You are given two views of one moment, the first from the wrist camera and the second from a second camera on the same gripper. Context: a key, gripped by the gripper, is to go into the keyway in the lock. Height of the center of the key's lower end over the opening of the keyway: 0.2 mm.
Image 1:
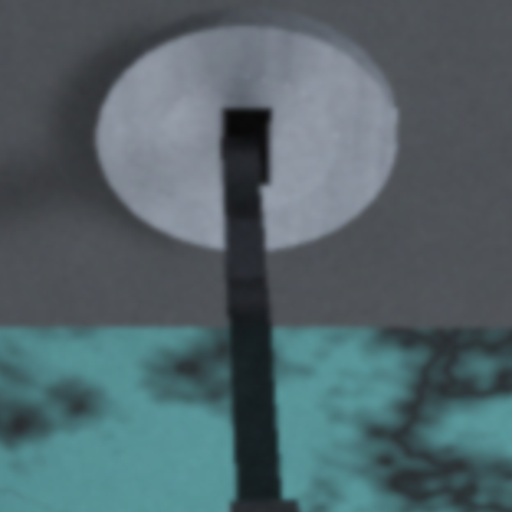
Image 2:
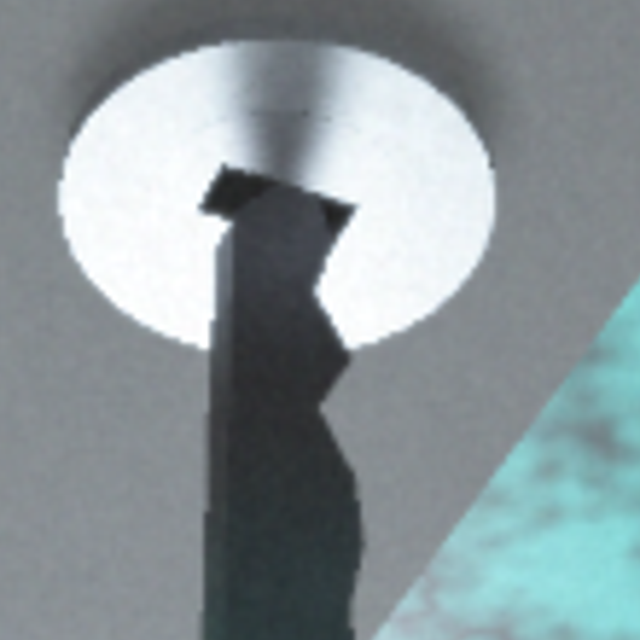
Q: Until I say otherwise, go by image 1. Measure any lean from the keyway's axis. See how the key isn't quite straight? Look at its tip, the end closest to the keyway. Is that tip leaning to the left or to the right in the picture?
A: Left

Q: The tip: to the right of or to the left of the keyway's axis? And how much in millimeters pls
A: 0.5 mm left

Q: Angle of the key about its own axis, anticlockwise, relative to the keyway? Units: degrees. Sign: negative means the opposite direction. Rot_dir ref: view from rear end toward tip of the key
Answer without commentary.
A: 0
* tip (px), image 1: (239, 146)
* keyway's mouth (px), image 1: (246, 147)
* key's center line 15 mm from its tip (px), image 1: (248, 310)
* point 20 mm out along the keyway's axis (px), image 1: (245, 374)
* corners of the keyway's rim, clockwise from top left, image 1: (221, 107), (271, 107), (270, 184), (223, 184)
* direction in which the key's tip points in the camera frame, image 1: [-0.04, -0.83, 0.55]
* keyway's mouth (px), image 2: (277, 207)
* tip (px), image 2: (286, 204)
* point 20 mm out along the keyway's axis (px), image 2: (275, 531)
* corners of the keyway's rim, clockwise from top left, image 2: (220, 162), (360, 204), (332, 251), (195, 211)
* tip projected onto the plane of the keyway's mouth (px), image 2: (286, 201)
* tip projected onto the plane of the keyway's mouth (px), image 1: (239, 144)
